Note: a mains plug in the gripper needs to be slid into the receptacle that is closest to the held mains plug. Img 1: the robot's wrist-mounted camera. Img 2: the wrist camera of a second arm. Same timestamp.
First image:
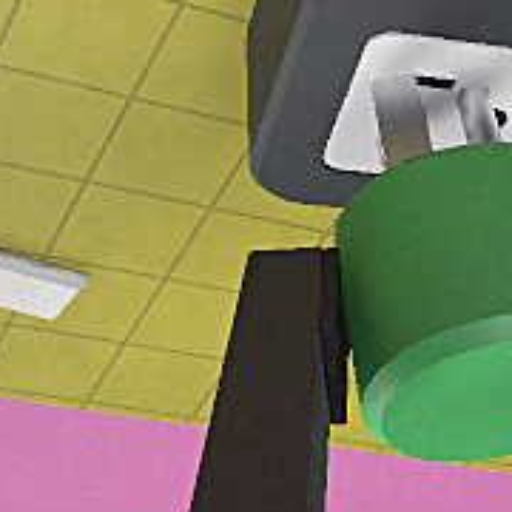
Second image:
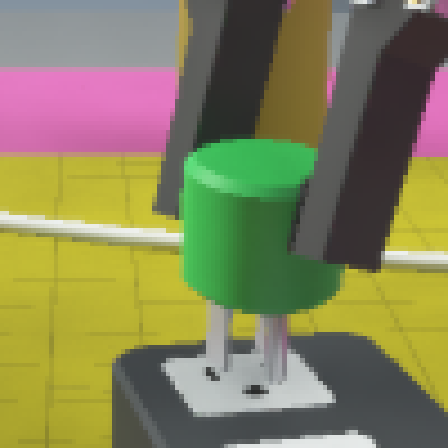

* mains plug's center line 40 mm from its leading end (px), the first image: [496, 362]
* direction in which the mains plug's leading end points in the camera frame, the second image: [-0.08, 0.92, 0.39]

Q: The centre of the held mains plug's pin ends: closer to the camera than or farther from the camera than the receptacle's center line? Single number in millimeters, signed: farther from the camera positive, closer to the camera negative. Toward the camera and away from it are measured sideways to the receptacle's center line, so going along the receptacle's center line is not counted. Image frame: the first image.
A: -4.7

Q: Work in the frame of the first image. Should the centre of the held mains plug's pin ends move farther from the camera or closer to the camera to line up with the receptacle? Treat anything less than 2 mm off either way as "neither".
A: farther
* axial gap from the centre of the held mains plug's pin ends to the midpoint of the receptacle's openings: 0.7 mm

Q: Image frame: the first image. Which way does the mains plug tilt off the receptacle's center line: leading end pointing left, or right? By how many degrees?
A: left, 4.0°

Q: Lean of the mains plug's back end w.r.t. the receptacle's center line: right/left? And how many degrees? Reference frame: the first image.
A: right, 4.0°

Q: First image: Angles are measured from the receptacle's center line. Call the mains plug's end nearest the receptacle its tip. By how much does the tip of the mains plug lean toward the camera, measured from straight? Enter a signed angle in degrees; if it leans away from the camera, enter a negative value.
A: 1.7°

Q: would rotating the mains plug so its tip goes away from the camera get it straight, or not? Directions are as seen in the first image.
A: yes
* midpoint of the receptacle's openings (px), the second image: [247, 380]
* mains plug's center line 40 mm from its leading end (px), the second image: [266, 185]

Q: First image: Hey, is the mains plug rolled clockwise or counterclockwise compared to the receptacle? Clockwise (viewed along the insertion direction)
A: counterclockwise

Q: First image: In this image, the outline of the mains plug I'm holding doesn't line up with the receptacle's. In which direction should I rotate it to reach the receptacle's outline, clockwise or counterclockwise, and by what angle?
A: Clockwise, 20.5°.
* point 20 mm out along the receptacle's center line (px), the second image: [249, 287]
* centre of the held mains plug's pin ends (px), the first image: [430, 101]
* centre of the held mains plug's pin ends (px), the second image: [257, 368]

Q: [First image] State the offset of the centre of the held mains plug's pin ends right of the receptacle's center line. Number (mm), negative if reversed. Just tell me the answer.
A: -2.5
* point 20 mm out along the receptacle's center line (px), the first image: [471, 233]
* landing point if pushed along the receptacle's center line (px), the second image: [257, 371]
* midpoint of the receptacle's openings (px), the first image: [451, 115]
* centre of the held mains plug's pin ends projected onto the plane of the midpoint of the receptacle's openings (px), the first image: [429, 97]

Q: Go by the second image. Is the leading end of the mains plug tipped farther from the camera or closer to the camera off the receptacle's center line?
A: farther

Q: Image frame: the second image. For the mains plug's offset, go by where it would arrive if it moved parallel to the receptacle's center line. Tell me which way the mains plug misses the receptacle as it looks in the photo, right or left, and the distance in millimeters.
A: Right, 2.0 millimeters

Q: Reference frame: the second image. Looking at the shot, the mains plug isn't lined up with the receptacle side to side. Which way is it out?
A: Right
